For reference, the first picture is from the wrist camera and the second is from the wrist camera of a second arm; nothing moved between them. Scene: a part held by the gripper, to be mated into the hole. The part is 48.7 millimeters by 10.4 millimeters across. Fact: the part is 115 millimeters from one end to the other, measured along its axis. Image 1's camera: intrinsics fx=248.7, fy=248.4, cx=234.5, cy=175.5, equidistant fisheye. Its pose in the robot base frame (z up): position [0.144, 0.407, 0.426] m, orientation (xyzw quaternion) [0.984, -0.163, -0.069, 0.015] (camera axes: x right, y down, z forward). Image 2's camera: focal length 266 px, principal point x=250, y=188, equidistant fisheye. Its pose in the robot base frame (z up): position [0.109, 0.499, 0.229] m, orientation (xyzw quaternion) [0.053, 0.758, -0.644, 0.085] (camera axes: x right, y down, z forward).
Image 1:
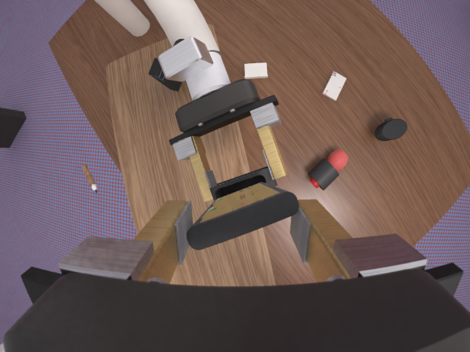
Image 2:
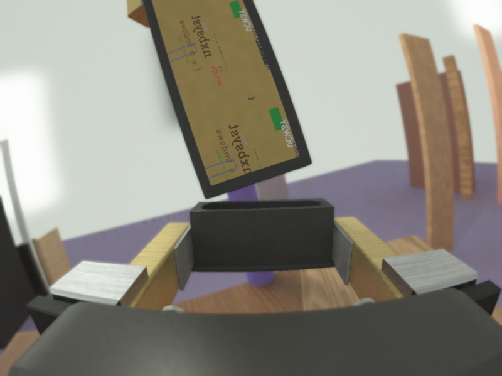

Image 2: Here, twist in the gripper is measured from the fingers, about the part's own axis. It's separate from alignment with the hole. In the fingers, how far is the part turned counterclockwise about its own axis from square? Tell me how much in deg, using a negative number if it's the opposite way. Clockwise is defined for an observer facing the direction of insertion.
21
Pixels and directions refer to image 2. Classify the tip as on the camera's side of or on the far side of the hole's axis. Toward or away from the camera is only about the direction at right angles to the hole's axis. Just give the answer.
Far side
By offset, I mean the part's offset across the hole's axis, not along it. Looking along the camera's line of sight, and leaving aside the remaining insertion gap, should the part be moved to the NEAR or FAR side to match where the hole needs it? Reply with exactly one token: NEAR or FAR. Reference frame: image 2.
NEAR
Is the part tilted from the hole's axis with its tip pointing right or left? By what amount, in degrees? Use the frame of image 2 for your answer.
17° right
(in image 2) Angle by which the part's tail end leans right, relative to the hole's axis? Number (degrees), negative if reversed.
-17
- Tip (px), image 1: x=240, y=196
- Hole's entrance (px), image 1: x=239, y=188
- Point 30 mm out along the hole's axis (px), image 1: x=229, y=194
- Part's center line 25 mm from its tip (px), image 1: x=240, y=199
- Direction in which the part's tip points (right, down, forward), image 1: [0.01, -0.01, 1.00]
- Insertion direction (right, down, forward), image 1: [0.28, -0.10, 0.95]
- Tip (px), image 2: x=258, y=180
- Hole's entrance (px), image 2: x=261, y=204
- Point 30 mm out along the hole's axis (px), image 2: x=259, y=130
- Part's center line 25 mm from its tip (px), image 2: x=239, y=125
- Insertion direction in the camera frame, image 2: [0.04, 0.99, 0.16]
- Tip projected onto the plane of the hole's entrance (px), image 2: x=259, y=201
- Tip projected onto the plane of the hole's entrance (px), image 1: x=242, y=194
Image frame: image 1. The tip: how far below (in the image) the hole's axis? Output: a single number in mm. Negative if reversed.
5.6
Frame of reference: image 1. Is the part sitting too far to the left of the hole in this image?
No
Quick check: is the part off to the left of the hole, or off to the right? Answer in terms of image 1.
It's off to the right.
